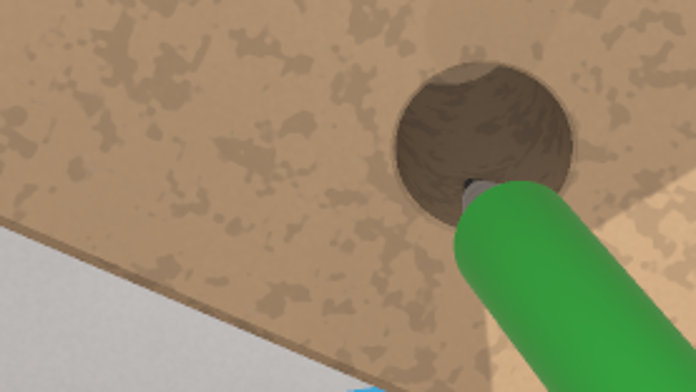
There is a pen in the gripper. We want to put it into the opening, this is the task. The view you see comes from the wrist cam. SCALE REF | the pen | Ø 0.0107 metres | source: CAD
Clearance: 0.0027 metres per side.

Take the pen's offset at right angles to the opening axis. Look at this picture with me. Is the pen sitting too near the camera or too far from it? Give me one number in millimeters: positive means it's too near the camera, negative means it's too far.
+1.2 mm
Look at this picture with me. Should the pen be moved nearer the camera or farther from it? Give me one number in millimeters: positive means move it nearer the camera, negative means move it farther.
-1.2 mm
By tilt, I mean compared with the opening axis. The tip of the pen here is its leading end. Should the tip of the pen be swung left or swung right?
It should be swung right.
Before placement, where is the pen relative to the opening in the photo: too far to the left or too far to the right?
It's too far to the left.
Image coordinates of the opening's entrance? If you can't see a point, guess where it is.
[485, 151]
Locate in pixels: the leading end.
[469, 184]
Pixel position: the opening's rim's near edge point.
[463, 68]
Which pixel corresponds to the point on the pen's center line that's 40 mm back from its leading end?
[614, 363]
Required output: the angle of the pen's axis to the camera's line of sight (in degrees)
25°
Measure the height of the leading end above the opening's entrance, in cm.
0.98 cm
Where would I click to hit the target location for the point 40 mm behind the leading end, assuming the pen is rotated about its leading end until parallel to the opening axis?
[519, 378]
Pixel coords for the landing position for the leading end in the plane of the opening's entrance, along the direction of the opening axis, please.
[459, 144]
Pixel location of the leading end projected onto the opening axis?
[496, 190]
